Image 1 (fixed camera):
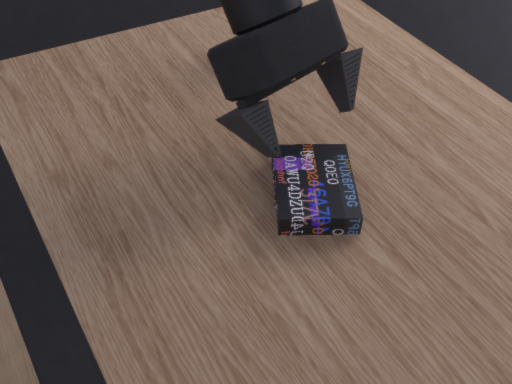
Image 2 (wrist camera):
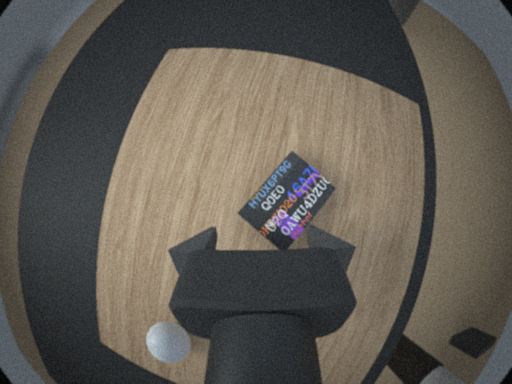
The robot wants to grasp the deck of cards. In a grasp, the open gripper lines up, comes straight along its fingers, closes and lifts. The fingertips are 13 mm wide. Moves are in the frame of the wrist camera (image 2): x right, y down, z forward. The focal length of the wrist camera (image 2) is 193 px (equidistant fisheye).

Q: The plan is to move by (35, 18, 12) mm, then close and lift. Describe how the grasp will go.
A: It slips out of the fingers as they lift.

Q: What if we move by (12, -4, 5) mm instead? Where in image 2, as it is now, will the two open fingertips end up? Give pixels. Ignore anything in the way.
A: (229, 227) and (317, 224)

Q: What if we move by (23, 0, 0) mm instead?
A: (241, 232) and (329, 229)
